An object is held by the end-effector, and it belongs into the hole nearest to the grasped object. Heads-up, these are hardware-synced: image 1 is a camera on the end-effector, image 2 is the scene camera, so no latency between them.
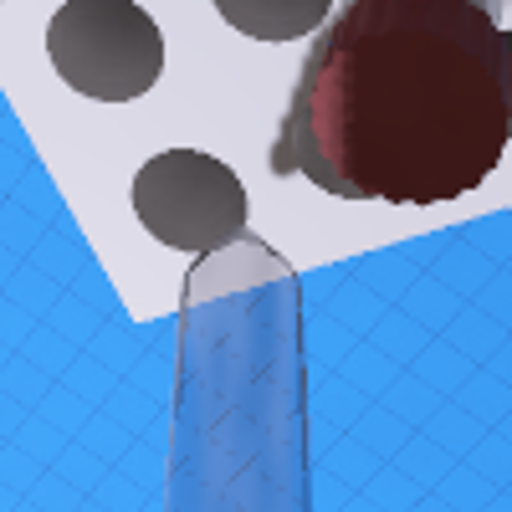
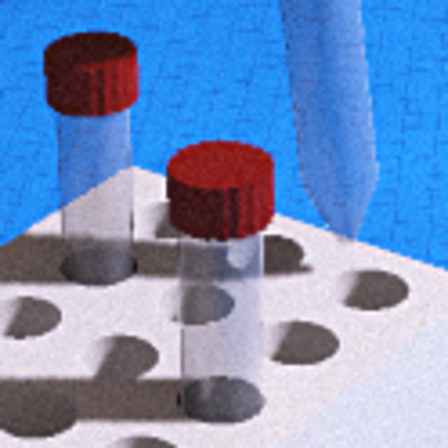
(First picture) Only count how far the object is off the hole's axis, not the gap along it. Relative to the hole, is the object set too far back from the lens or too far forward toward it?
Too far forward toward the lens, 2.5 mm.
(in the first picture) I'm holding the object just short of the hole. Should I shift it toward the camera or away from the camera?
I should shift it away from the camera.
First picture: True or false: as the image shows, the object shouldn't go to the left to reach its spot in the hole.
False
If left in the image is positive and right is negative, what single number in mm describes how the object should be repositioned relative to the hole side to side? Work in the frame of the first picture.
+7.7 mm
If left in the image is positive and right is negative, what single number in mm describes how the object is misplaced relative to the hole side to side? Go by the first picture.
-7.7 mm
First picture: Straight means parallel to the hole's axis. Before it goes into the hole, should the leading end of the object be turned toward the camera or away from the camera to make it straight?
toward
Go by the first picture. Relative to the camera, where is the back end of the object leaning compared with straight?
Toward the camera
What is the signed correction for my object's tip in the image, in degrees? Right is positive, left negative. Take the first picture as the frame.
9°
